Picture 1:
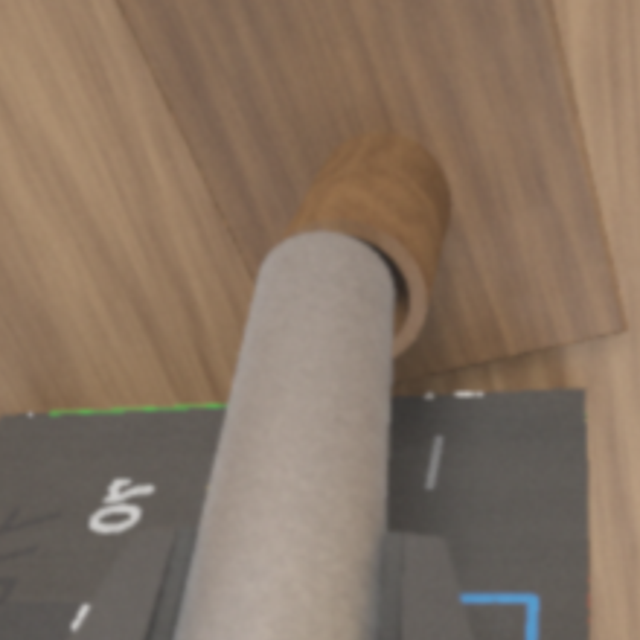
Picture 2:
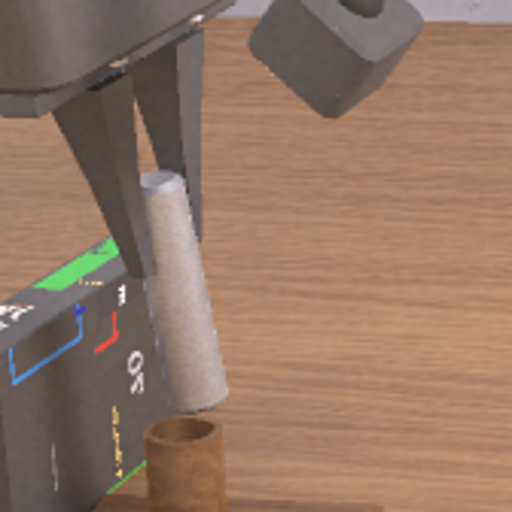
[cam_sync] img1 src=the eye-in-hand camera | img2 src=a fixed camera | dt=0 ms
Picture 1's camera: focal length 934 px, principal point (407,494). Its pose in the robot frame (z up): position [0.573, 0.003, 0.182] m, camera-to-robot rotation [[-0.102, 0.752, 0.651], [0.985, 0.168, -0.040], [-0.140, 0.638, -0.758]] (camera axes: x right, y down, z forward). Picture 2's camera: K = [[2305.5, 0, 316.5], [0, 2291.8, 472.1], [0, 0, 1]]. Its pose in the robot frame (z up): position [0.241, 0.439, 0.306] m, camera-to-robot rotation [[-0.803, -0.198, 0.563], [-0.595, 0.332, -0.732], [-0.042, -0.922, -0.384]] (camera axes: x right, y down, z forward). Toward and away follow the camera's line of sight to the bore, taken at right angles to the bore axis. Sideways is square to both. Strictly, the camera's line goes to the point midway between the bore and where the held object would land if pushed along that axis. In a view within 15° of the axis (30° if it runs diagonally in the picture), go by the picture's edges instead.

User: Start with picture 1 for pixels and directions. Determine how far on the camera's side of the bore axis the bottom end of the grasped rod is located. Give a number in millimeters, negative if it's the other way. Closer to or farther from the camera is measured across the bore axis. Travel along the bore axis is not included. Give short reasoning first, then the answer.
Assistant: Picture 1: leading end at (327,284), bore at (345,296)
Picture 2: leading end at (200,403), bore at (182,429)
Let g be the gap along the axis, d the offset away from picture 1's camera, and s the offset to the right in picture 1
s ≈ -2.8 mm
In picture 1 it looks -0.5 mm out along the axis: 0.51 g + 0.86 d + 0.02 s = -0.5
In picture 2 it looks 7.0 mm out along the axis: 0.93 g + 0.31 d - 0.19 s = 7.0
Solving: g = 8.9 mm, d = -5.8 mm
Answer: 5.8
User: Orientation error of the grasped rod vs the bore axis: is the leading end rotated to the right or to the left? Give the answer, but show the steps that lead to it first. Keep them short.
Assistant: Leading end at (327,284)
50 mm back along its center line: (284,601)
If it were straight, that would be at (203,567)
The difference has a component of 88.4 px to the right
At about 12.02 px/mm, that's 88.4 / 12.02 = 7.4 mm
Its rear end leans asin(7.4 / 50) = 9° that way, so its leading end points to the left
Answer: Left
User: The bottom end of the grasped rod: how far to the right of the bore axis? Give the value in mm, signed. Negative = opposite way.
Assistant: -2.8
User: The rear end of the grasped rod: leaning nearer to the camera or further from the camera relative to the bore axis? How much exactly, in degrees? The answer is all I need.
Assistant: 1° further
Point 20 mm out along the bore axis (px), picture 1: (313,377)
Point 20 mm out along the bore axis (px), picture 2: (178,362)
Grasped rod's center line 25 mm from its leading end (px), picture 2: (182,321)
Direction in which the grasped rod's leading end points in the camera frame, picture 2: [0.17, 0.88, 0.44]
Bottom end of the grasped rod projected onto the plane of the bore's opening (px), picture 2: (202,432)
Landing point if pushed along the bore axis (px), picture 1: (341,253)
